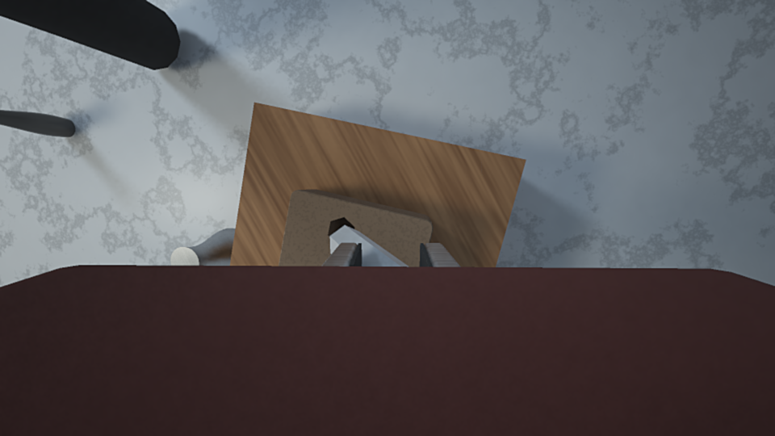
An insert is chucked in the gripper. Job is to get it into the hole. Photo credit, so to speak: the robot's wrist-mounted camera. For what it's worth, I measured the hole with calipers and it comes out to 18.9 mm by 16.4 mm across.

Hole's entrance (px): (341, 231)
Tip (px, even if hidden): (344, 241)
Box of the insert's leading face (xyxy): [331, 227, 356, 255]
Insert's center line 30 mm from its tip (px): (371, 264)
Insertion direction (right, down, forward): [0.10, -0.12, 0.99]
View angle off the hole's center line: 18 deg
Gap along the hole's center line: 40.1 mm
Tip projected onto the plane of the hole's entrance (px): (360, 229)
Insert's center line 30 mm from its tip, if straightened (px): (324, 256)
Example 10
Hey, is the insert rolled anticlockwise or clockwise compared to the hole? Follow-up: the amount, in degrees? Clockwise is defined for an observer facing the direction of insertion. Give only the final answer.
Anticlockwise, 13 deg
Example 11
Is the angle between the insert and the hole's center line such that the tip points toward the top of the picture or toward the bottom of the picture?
Up
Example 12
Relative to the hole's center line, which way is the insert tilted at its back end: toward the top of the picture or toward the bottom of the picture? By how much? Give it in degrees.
Down, 9 deg
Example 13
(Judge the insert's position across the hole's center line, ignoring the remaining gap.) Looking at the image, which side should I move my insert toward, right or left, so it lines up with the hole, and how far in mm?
Left, 12.5 mm
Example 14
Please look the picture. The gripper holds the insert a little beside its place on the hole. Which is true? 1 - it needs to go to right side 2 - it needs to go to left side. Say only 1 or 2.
2
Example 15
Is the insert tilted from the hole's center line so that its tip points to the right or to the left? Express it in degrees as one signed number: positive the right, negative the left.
-35
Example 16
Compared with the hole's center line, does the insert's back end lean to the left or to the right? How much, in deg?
Right, 35 deg
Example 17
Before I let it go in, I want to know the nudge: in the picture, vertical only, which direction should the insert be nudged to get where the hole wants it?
Down
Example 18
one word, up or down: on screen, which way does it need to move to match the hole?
down
